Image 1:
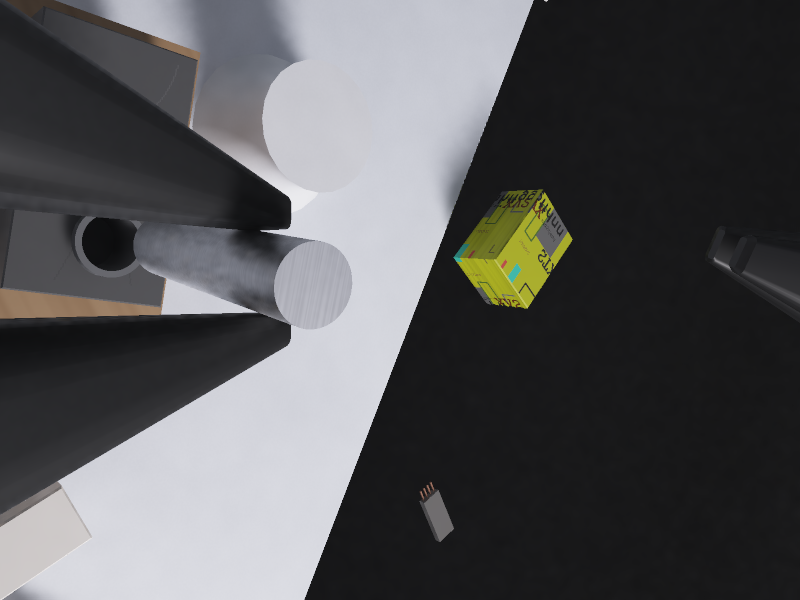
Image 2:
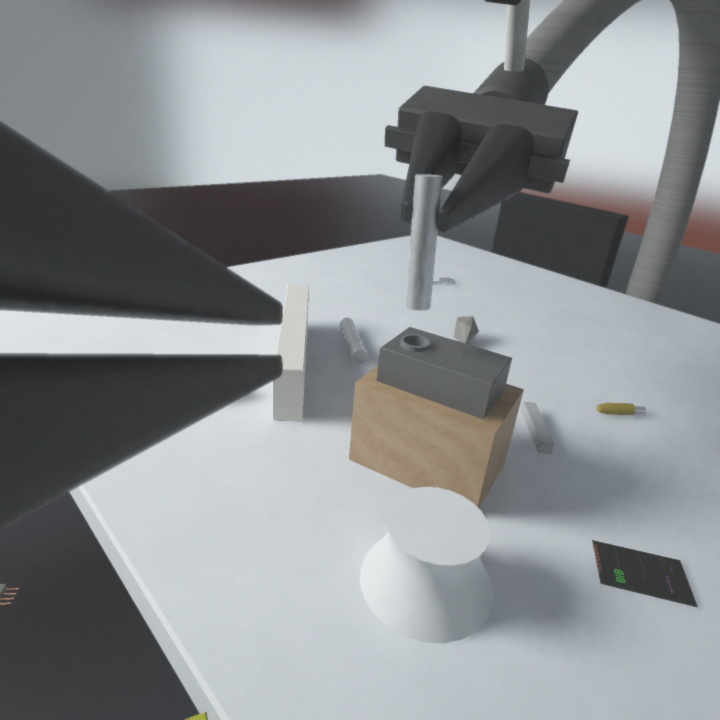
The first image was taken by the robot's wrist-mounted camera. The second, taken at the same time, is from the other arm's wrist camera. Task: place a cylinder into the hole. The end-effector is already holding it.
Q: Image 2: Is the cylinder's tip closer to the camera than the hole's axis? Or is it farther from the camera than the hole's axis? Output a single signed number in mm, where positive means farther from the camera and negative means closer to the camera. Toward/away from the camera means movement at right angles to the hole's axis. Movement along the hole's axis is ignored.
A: -4.2

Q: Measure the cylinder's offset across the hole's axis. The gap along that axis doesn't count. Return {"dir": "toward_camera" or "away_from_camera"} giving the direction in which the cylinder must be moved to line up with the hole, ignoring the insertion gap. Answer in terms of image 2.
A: {"dir": "away_from_camera"}

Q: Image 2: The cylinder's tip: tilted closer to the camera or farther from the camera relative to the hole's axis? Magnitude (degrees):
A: closer, 4 degrees

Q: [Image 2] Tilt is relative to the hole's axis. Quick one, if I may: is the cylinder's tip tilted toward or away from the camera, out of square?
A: Toward

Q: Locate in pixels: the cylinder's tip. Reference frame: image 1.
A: (163, 245)

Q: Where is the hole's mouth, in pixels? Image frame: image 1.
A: (112, 242)

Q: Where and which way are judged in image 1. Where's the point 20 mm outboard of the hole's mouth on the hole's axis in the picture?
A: (139, 244)

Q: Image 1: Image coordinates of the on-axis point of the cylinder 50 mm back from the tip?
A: (255, 269)

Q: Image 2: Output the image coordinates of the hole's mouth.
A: (415, 340)

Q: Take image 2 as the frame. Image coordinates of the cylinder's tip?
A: (418, 306)

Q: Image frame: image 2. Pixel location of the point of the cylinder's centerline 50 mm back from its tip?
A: (425, 217)

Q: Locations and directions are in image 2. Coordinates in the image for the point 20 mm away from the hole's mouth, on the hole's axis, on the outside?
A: (419, 310)

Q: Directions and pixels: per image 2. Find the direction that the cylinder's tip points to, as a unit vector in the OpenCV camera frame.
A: [-0.03, 0.92, 0.40]

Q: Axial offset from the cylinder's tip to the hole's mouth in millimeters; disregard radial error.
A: 23.6 mm

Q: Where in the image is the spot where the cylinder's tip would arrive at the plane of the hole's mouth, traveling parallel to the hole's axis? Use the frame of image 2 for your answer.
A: (413, 343)

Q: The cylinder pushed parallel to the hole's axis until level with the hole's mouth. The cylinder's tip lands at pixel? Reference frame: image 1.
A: (129, 243)

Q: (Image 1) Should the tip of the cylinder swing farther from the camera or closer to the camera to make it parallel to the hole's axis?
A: closer

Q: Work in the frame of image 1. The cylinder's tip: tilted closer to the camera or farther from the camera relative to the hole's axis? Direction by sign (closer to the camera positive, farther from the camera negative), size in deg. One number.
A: -3
